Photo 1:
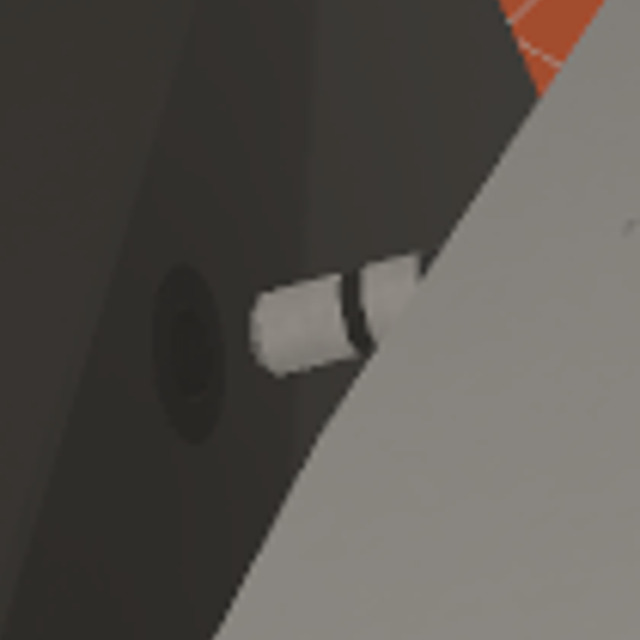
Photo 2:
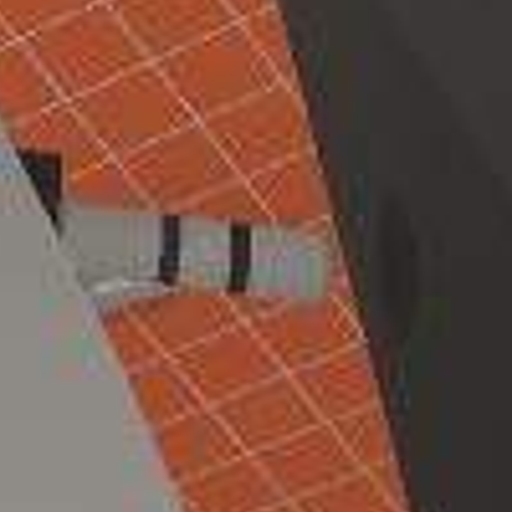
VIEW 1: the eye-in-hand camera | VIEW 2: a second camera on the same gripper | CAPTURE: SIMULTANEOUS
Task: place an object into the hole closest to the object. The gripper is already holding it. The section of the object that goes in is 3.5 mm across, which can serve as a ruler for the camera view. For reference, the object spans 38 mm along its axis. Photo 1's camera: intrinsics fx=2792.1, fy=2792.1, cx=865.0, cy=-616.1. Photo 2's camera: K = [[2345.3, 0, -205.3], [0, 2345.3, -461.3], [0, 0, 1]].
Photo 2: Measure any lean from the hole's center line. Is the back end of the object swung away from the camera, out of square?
Yes

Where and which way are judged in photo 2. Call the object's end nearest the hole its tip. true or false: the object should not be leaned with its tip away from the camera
false

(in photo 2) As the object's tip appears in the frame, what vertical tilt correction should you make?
Tip tilted up

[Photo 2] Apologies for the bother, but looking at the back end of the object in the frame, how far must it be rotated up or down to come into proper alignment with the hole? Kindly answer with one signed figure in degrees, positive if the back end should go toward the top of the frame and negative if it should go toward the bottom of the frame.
-6°
